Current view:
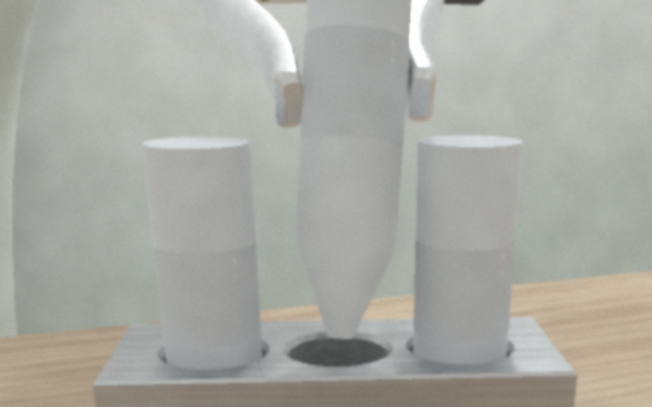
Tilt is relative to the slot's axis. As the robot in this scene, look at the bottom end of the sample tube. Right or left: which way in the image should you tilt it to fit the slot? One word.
right

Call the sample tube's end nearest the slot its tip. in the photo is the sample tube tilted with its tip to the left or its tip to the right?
left

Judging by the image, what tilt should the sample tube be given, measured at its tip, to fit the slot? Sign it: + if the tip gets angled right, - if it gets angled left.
4°

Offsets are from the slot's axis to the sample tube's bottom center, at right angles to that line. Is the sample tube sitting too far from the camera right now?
No

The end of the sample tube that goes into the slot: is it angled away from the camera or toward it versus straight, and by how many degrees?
Toward the camera, 13°

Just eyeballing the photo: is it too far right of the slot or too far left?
It's too far right.

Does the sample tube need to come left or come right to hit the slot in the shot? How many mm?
Left, 1 mm

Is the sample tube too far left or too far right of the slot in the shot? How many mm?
Right, 1 mm
